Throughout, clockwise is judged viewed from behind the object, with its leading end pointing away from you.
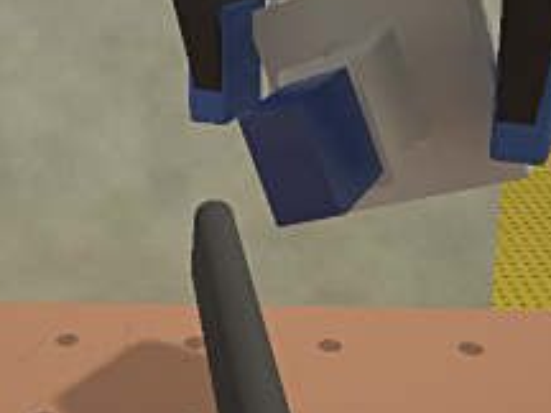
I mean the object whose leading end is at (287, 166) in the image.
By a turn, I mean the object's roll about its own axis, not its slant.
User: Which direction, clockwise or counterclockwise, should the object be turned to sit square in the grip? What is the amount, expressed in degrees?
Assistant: Counterclockwise, 22°
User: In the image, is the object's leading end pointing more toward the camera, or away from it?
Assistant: Toward
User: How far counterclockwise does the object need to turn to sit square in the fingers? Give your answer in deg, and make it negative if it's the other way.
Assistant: 22
